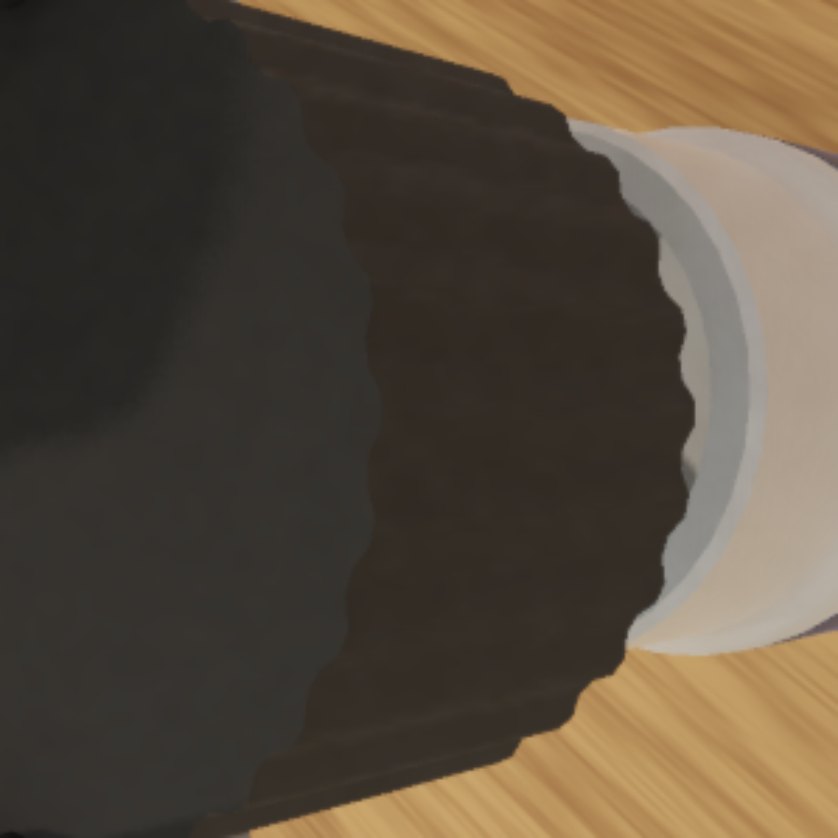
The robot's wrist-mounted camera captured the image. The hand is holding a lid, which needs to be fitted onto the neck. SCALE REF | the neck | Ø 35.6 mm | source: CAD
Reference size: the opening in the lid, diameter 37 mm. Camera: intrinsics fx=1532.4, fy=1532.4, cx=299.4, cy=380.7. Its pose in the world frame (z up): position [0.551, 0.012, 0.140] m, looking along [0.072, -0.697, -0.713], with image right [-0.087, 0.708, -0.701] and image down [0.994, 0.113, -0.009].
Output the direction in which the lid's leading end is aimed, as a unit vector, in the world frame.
[0.01, -0.02, -1.00]
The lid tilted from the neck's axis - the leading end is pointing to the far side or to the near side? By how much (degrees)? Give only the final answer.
far side, 1 degree
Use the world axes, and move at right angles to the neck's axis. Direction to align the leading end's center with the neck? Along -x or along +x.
-x
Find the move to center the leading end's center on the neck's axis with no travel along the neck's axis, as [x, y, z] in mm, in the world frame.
[-1.7, -0.1, 0.0]
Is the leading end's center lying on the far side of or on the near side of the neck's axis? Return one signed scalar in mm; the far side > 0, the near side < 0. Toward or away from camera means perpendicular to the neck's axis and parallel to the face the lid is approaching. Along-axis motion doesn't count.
0
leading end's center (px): (375, 417)
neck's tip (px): (509, 389)
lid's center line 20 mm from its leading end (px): (113, 416)
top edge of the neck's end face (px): (508, 128)
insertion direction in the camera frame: [0.70, 0.01, 0.71]
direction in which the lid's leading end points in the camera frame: [0.69, 0.02, 0.73]
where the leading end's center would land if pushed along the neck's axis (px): (507, 415)
